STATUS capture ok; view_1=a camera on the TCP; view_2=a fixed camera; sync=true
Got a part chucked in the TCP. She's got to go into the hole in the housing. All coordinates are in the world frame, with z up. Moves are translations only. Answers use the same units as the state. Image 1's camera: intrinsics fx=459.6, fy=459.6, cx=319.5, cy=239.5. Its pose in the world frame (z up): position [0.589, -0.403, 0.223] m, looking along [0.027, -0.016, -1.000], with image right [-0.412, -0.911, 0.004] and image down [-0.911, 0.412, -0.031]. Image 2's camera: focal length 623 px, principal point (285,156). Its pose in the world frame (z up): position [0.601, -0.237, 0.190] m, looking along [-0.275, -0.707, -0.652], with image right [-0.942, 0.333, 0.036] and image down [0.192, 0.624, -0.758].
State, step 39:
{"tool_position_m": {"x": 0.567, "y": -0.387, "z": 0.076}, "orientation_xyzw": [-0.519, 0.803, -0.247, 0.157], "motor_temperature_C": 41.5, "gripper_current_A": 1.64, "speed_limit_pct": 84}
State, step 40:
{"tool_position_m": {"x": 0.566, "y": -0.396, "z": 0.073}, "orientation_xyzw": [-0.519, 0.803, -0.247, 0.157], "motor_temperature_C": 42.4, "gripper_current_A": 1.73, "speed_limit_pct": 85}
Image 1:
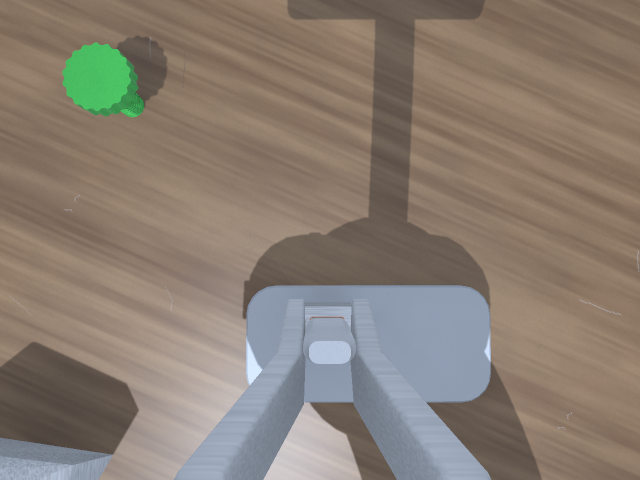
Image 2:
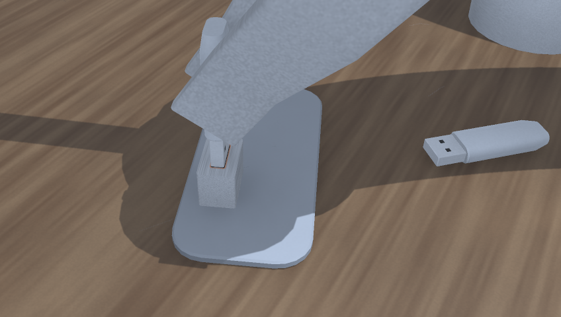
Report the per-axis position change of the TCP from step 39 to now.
{"x": -0.001, "y": -0.009, "z": -0.003}
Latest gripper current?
1.73 A
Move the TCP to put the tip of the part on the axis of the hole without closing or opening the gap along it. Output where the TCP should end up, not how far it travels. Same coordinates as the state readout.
{"x": 0.566, "y": -0.396, "z": 0.073}
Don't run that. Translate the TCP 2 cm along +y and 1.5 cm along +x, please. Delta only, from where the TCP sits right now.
{"x": 0.015, "y": 0.020, "z": 0.000}
